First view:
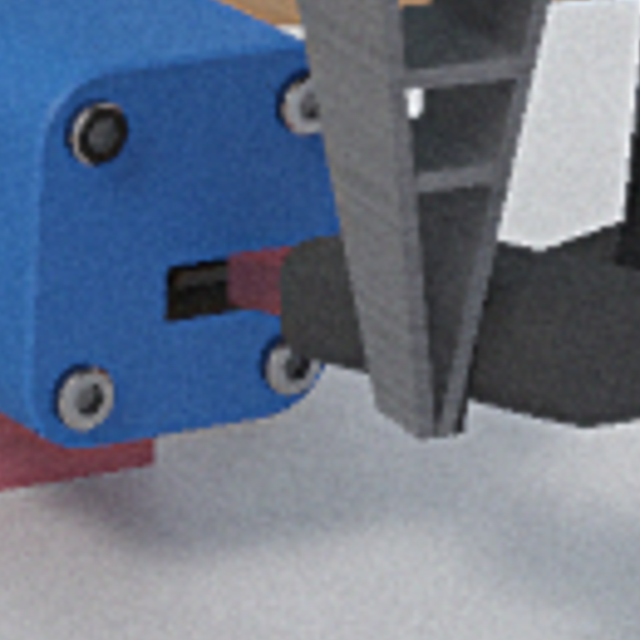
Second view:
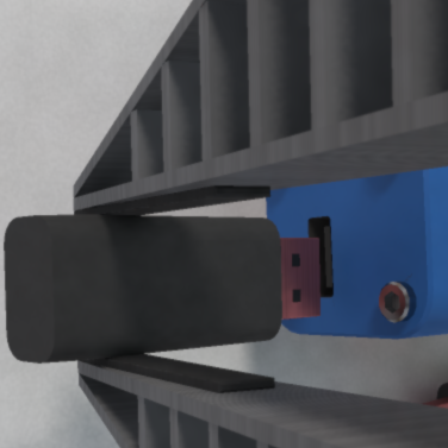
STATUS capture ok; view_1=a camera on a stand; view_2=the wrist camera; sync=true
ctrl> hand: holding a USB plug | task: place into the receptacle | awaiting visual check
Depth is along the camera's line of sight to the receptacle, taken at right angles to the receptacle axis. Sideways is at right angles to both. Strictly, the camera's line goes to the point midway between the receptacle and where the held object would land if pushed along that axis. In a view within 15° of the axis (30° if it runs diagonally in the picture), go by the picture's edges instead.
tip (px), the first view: (284, 271)
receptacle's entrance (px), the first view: (225, 285)
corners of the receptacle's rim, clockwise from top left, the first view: (166, 266), (287, 248), (283, 304), (163, 323)
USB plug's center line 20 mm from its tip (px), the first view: (415, 302)
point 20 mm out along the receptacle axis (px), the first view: (355, 354)
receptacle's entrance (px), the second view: (320, 257)
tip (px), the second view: (309, 276)
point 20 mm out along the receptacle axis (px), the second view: (217, 261)
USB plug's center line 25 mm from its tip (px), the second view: (190, 282)
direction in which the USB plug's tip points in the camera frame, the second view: [0.78, -0.04, 0.62]
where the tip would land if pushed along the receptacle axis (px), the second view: (331, 275)
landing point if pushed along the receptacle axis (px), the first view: (255, 256)
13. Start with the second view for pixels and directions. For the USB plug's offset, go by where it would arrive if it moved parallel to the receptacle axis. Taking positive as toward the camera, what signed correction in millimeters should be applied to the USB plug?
-2.3 mm
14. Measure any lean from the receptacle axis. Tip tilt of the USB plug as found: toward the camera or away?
As found, the tip is tilted 10° away from the camera.
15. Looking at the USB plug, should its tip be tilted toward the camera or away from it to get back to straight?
toward
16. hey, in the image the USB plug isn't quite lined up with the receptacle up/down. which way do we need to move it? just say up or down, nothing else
up
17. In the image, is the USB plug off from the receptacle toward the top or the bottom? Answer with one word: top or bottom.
bottom
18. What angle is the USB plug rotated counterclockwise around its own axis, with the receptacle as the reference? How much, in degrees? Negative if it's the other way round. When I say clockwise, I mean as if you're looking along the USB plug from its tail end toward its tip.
-1
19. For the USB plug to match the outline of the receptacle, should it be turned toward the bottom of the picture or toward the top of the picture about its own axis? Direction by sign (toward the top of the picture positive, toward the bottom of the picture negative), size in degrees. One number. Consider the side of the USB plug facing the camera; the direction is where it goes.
1
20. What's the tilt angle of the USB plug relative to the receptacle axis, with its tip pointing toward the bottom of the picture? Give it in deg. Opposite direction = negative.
0
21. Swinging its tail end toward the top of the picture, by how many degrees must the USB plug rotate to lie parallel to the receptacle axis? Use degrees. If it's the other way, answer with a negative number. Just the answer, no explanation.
0
